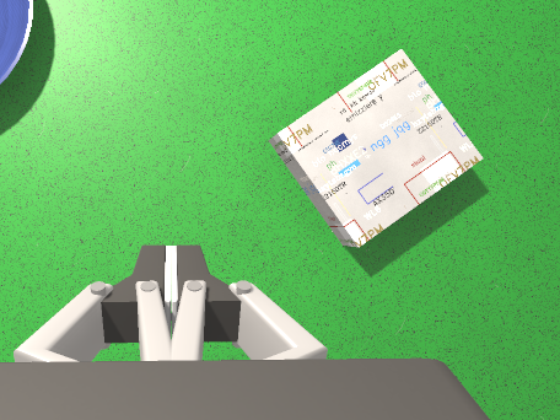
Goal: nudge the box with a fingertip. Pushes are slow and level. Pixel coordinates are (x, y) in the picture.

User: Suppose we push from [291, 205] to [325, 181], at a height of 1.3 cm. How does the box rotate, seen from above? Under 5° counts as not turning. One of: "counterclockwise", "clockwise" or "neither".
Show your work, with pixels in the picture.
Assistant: In the picture, it goes mostly right.
The center of mass is at [371, 149].
The push's line passes through the center of mass.
Pushing right, through the center of mass, slides it with almost no turn.
Answer: neither
